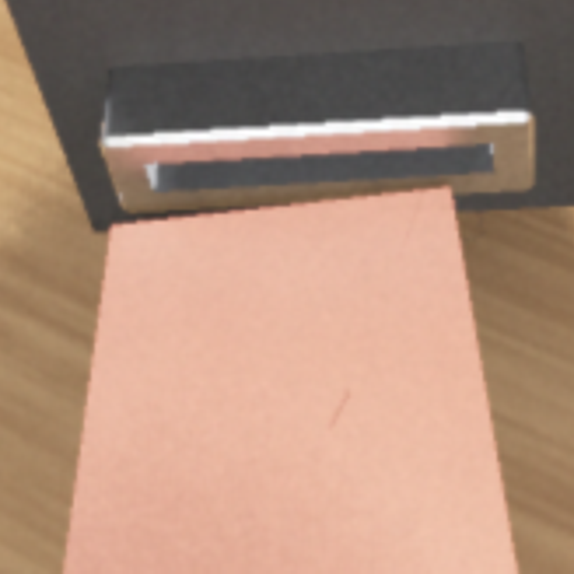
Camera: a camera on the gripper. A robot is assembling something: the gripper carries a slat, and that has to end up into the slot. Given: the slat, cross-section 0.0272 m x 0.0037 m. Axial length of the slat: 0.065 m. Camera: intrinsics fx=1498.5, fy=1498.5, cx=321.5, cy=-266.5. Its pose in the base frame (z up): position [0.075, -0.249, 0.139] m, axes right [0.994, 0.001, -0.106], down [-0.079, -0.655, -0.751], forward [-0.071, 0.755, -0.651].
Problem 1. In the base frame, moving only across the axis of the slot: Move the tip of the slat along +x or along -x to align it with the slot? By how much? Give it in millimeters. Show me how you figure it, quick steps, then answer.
Move right ≈ 2.9 mm, along [0.99, 0.00, -0.12]
Move to the far side ≈ -4.0 mm, along [-0.12, 0.00, -0.99]
x: 2.9 × 0.99 + -4.0 × -0.12 = 3.4 mm
Answer: 3.4 mm +x
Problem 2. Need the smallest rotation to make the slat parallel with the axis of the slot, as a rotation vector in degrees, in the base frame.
[18, 0, -4]
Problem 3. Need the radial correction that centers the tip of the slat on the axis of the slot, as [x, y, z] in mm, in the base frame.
[3.4, 0.0, 3.6]
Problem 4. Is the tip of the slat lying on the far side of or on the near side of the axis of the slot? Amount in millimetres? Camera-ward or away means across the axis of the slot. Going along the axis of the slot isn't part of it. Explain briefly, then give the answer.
Tip at [283, 223], slot at [320, 168]
Gap along the axis ≈ 2.5 mm
Pushed straight in, it lands at [284, 195]
Its miss has a component of 27.9 px to the far side
Scale that way ≈ 6.93 px/mm
Offset = 27.9 / 6.93 = 4.0 mm
Answer: 4.0 mm to the far side
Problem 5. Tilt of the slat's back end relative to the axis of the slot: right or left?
right
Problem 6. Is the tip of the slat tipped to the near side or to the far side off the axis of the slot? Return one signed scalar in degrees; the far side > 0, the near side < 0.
+19
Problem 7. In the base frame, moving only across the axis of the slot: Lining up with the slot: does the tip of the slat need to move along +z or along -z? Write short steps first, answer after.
Move right ≈ 2.9 mm, along [0.99, 0.00, -0.12]
Move to the far side ≈ -4.0 mm, along [-0.12, 0.00, -0.99]
z: 2.9 × -0.12 + -4.0 × -0.99 = 3.6 mm
Answer: +z
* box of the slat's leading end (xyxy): [111, 185, 453, 260]
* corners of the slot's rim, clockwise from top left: [145, 164], [492, 143], [494, 172], [154, 192]
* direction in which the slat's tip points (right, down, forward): [-0.04, -0.38, 0.93]
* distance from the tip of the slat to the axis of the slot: 5.0 mm
